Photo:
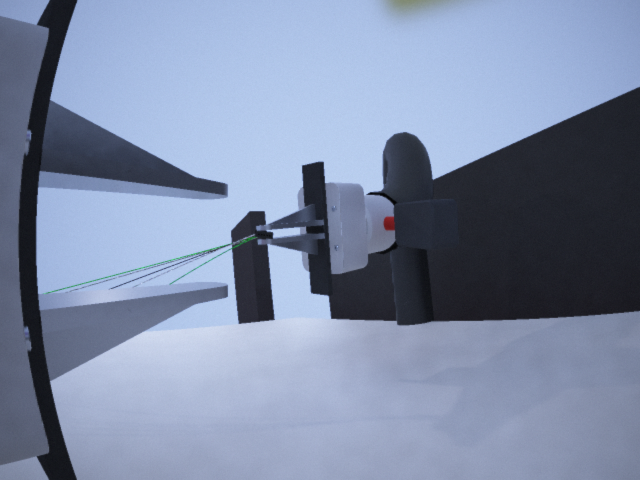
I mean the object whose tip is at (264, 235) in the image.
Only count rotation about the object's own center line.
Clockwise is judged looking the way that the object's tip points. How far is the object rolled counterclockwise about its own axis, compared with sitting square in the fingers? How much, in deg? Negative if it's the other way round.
+12
